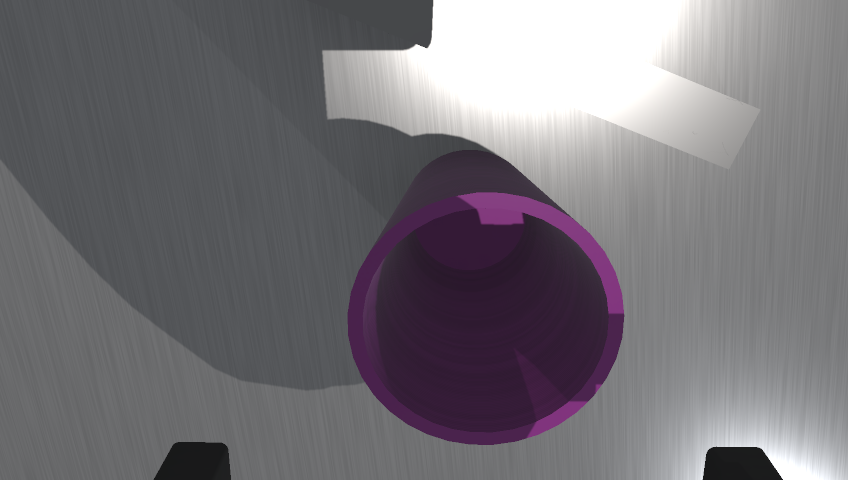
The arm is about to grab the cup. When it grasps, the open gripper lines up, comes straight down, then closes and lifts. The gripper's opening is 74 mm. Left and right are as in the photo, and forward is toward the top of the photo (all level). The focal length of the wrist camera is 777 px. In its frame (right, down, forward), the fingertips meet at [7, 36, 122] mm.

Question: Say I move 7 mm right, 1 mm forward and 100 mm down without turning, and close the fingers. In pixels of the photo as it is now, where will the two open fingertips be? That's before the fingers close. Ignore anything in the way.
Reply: [343, 252] and [609, 254]

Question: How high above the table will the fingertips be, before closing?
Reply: 47 mm

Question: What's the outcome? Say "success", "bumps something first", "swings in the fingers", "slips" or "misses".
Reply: success

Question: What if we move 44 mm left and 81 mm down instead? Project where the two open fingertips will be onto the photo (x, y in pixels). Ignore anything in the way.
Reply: [139, 279] and [426, 280]

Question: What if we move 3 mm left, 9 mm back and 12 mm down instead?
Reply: [231, 471] and [654, 475]

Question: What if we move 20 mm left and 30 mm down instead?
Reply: [168, 375] and [548, 378]

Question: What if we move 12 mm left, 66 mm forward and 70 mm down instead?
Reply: [231, 15] and [574, 16]

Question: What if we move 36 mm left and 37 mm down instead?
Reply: [98, 359] and [463, 362]
